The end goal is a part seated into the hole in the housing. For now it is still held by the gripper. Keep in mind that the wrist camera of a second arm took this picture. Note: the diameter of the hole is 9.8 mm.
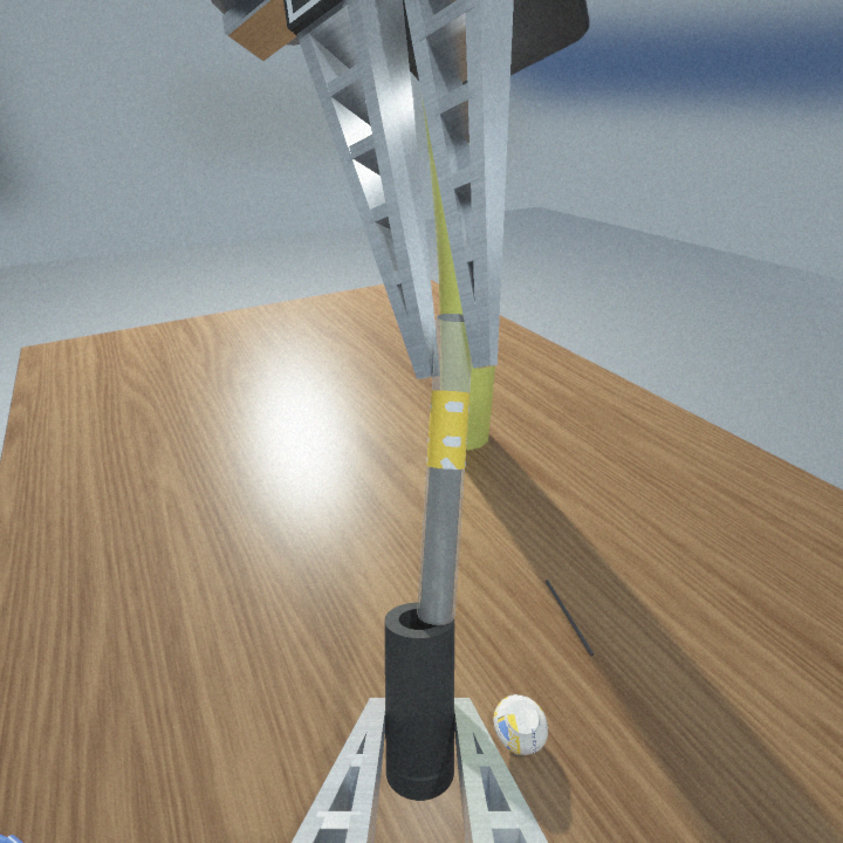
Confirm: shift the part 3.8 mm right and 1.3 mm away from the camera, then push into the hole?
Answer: Not yet. That move goes the wrong way. Swing the part's tail end 4° left and 6° toward the camera, pivoting on its tip. Move the part 3.8 mm left and 1.3 mm away from the camera. Then guide it straight in.
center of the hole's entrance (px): (419, 618)
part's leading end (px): (435, 617)
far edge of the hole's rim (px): (419, 608)
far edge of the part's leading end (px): (435, 610)
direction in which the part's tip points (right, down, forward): [-0.07, 1.00, -0.02]
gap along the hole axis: 1.0 mm
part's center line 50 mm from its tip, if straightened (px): (435, 400)
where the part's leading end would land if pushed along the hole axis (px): (435, 621)
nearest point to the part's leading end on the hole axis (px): (419, 614)
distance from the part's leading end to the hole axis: 4.0 mm
